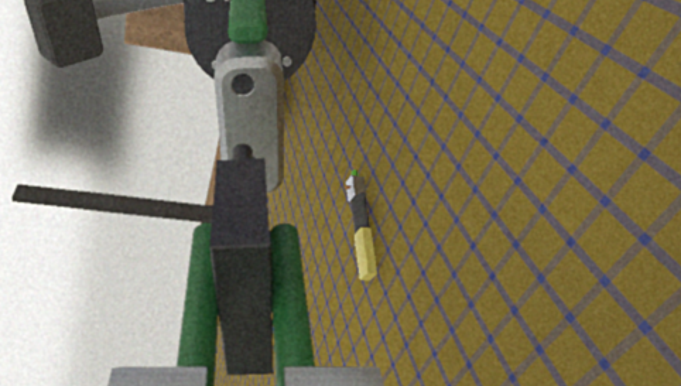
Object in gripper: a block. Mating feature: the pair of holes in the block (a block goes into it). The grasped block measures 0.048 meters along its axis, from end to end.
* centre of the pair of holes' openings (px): [245, 126]
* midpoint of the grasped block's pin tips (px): [245, 193]
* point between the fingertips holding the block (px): [245, 236]
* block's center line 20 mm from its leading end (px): [245, 237]
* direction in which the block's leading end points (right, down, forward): [0.00, -0.62, 0.78]
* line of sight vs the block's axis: 37°
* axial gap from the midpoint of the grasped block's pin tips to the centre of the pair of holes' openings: 25.5 mm

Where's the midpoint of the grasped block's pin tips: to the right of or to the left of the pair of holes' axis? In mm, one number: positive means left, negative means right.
0.1

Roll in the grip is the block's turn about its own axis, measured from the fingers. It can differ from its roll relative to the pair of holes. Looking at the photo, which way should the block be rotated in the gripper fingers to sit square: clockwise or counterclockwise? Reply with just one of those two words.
clockwise

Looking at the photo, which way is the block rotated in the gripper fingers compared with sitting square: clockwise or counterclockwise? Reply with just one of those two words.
counterclockwise

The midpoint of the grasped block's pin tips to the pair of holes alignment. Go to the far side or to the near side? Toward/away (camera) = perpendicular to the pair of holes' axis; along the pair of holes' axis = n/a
near side

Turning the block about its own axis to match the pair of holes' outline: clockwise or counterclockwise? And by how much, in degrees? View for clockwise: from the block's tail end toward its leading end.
0°
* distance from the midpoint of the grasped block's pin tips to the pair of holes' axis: 8.4 mm
